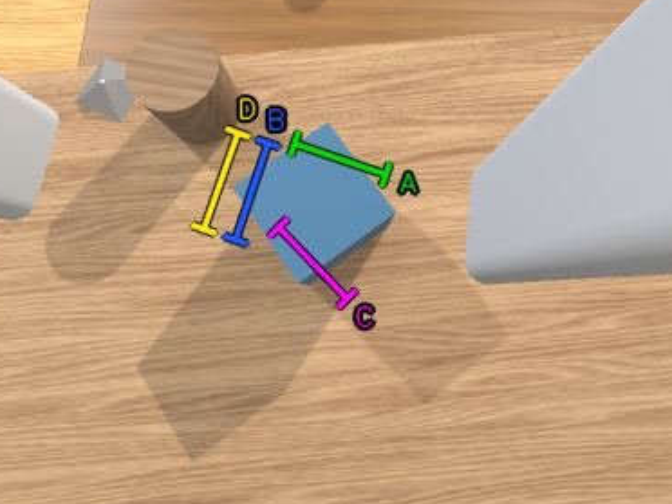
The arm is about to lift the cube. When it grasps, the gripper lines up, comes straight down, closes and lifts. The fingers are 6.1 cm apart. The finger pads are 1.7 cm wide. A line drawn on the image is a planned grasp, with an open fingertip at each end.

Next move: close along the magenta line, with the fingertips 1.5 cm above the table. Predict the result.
A finger hits the cube on the way in.
